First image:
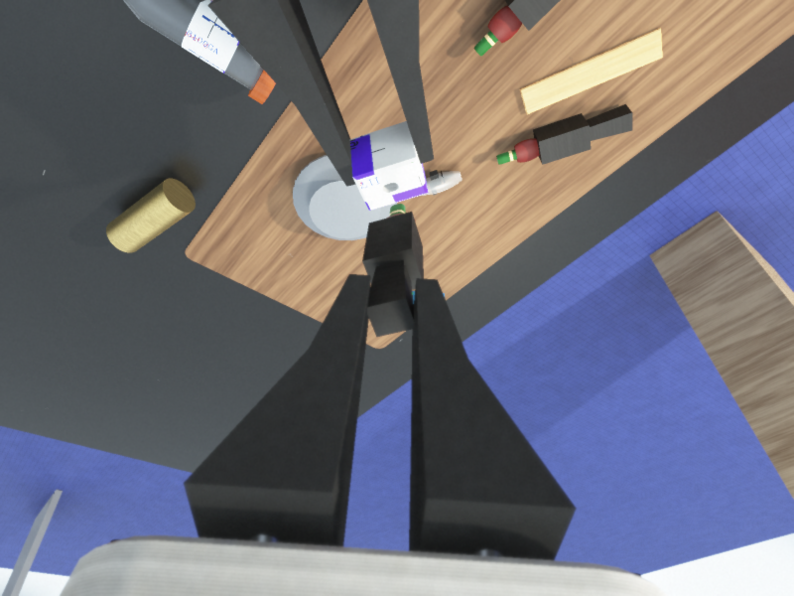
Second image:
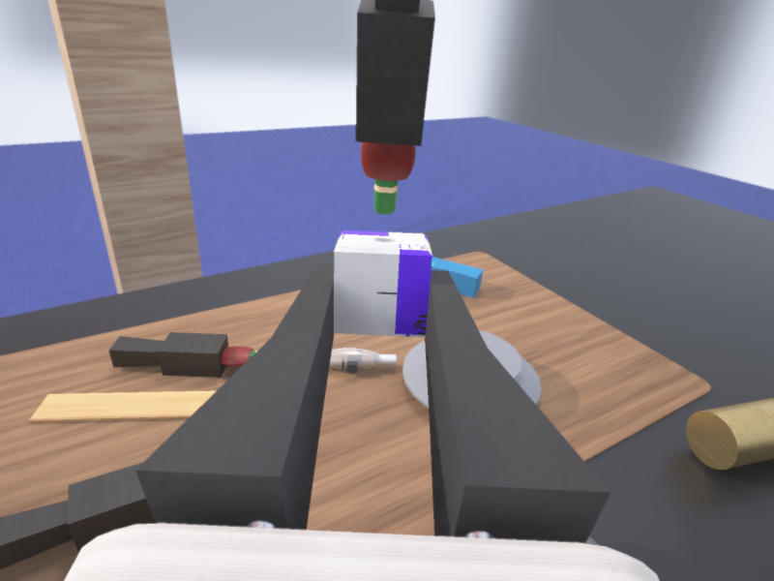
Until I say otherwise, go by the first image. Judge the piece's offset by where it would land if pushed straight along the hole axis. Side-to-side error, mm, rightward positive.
2.0 mm
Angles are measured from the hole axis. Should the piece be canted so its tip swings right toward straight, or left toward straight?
Left
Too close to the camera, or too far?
Too far.
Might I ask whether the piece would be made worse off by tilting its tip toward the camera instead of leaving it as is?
No
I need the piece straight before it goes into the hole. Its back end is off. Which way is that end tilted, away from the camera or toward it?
Toward the camera.
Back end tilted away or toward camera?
toward
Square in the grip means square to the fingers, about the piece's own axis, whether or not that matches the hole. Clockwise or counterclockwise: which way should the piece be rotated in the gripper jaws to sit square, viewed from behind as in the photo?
Clockwise
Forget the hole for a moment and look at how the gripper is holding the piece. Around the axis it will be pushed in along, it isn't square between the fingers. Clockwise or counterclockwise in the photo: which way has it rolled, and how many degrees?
counterclockwise, 20 degrees
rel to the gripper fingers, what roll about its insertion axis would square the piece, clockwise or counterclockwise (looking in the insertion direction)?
clockwise
